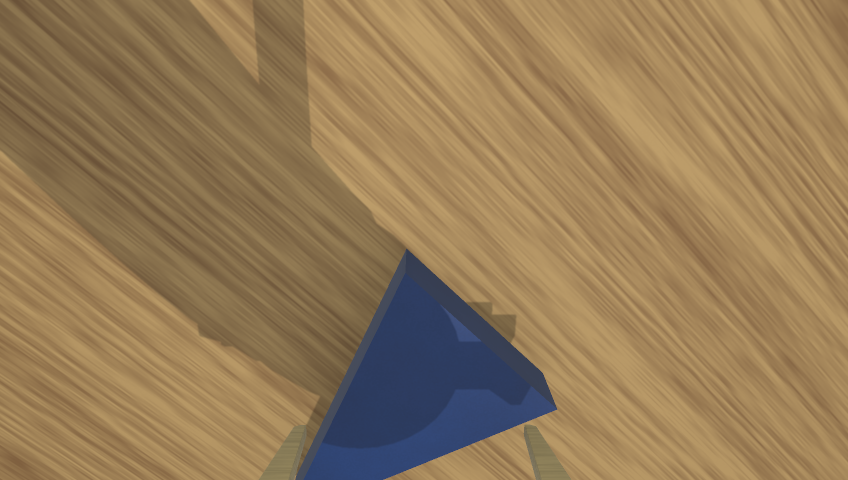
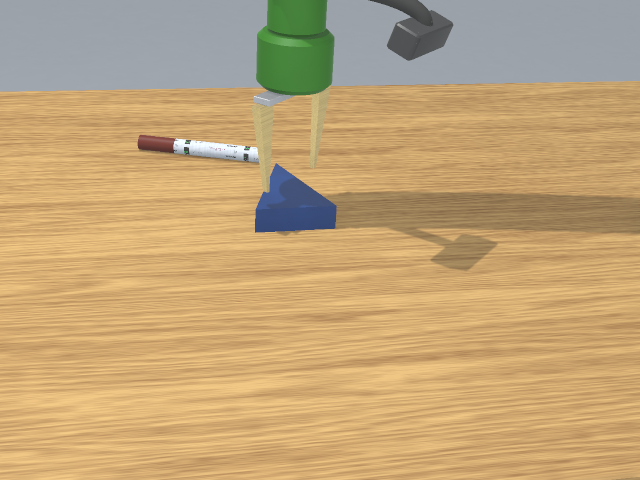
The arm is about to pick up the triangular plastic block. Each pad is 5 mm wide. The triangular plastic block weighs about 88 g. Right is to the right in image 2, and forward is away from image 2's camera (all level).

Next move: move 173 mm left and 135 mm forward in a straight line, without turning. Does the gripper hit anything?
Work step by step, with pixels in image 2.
Path of the gripper's tip: [290, 179] to [130, 121]
Height above the table: 37 mm to 37 mm
Nothing is in the way.
Answer: No.
